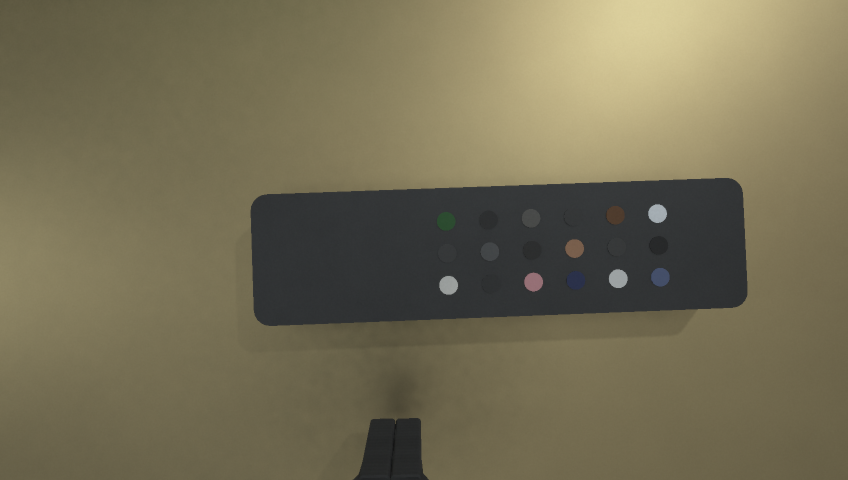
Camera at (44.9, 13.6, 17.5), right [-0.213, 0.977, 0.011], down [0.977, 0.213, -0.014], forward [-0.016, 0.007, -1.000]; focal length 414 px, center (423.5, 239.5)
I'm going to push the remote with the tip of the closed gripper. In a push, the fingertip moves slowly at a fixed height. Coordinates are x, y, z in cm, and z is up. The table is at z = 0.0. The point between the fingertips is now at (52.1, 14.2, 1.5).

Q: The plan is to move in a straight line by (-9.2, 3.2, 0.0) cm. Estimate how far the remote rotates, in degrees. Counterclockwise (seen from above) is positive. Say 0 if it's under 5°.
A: 0

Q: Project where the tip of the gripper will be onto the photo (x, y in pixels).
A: (526, 216)
